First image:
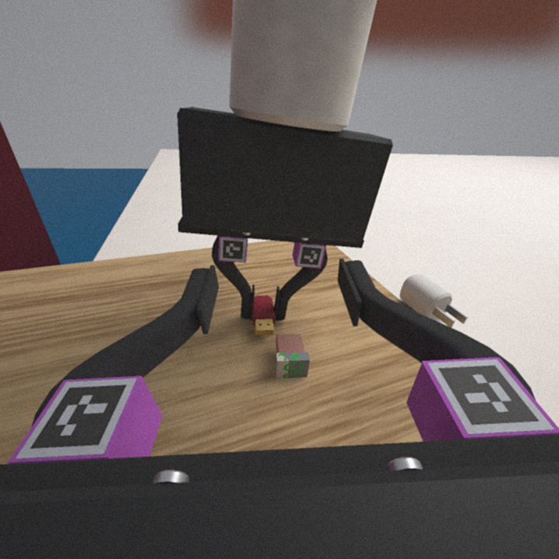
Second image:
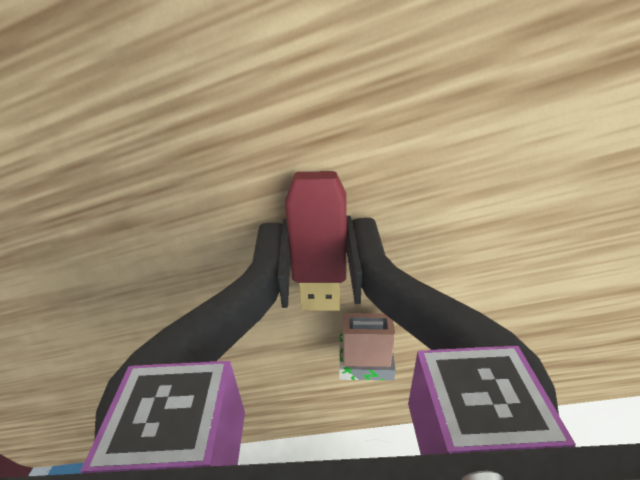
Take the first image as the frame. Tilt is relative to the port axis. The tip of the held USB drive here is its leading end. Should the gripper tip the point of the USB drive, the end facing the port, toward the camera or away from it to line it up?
Away from it
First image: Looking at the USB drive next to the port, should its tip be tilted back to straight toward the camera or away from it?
Its tip should be tilted back away from the camera.
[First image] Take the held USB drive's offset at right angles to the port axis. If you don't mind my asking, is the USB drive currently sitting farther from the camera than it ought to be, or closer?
closer
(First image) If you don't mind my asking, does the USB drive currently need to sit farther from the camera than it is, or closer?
farther
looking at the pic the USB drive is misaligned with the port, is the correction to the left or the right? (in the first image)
to the right
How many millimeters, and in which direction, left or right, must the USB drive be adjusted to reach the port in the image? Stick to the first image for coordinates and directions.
15.0 mm, right
